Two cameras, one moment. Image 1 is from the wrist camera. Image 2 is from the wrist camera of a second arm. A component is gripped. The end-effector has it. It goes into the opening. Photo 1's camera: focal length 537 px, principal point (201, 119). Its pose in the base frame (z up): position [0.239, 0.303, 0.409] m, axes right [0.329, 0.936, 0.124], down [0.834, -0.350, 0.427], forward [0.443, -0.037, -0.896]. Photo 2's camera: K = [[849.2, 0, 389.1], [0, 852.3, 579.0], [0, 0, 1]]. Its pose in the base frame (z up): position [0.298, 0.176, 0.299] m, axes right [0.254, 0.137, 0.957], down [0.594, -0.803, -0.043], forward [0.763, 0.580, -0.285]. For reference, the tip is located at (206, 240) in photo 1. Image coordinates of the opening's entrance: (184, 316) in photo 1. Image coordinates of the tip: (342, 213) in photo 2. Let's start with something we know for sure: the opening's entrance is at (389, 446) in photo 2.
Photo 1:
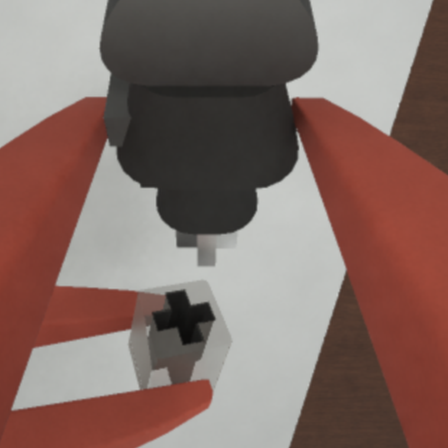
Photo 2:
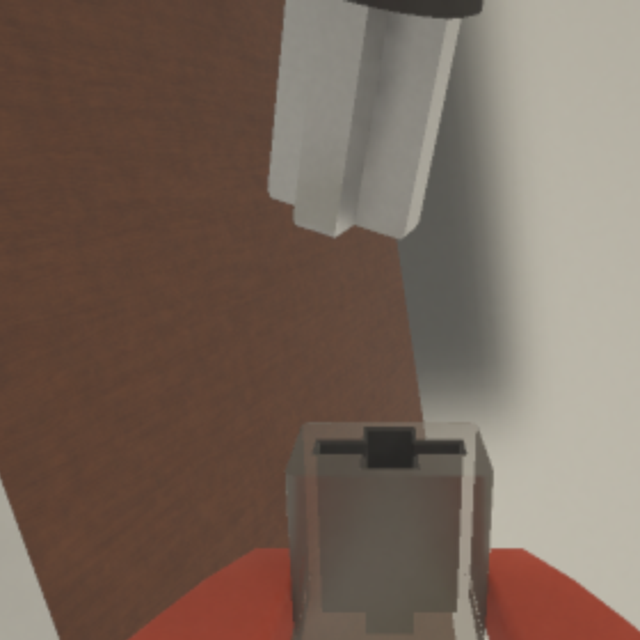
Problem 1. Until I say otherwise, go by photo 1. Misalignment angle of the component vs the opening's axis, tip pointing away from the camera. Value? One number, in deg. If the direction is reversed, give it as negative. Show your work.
If it were straight, the component would be seen about 45° from end-on
It's seen about 28° from end-on
Its back end leans 45 - 28 = 17° toward the camera, so its tip points away from the camera
=> 17
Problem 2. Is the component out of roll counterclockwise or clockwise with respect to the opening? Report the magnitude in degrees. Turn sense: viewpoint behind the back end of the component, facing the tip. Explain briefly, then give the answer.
Across its tip, its midline runs from (178, 240) to (234, 240)
Matched to the opening, that would run from (179, 248) to (232, 232)
So it's rolled about 18° clockwise
=> 18° clockwise
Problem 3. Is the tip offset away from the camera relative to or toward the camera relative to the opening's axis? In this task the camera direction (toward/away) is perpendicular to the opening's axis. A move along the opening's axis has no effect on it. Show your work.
Photo 1: tip at (206, 240), opening at (184, 316)
Photo 2: tip at (342, 213), opening at (389, 446)
Let g be the gap along the axis, d the offset away from photo 1's camera, and s the offset to the right in photo 1
s ≈ 0.5 mm
In photo 1 it looks 25.3 mm out along the axis: 0.61 g + 0.8 d = 25.3
In photo 2 it looks 31.5 mm out along the axis: 0.96 g + 0.14 d + 0.24 s = 31.5
Solving: g = 31.6 mm, d = 7.5 mm
=> away
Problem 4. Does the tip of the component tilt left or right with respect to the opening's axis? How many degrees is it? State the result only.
7° right
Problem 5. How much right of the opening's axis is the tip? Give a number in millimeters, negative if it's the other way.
0.5
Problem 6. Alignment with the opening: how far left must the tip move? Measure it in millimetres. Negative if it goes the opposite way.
0.5
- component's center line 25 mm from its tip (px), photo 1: (206, 201)
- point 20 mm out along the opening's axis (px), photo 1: (194, 279)
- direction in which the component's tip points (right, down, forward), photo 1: [0.00, 0.66, 0.76]
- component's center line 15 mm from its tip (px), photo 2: (360, 91)
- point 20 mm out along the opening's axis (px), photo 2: (389, 305)
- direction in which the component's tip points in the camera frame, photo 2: [-0.19, 0.75, 0.64]
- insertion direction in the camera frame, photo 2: [0.00, 0.91, 0.42]
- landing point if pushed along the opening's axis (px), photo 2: (347, 437)
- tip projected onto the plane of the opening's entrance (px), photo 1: (190, 299)
